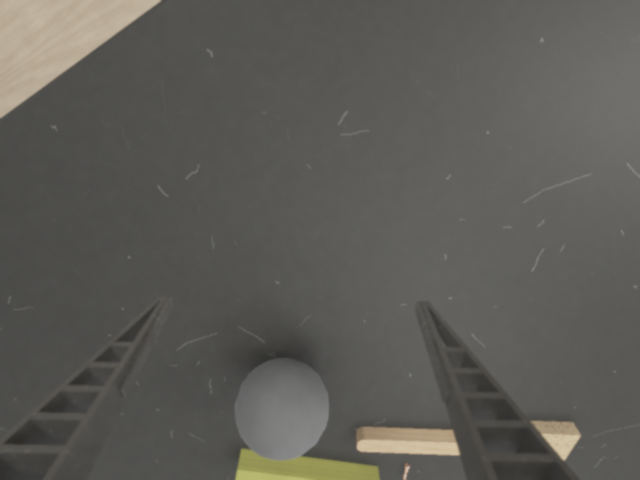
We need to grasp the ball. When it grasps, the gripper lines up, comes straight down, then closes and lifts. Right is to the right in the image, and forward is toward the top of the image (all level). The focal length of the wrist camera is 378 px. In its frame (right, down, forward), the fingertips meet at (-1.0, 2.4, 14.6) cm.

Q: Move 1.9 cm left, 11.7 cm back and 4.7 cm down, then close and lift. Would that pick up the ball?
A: No

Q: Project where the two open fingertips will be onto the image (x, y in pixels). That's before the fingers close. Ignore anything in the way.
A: (205, 394) and (348, 396)

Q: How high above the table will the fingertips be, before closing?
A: 4.8 cm

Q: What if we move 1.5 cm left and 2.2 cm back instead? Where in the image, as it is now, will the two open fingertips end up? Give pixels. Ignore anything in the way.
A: (147, 342) and (371, 346)
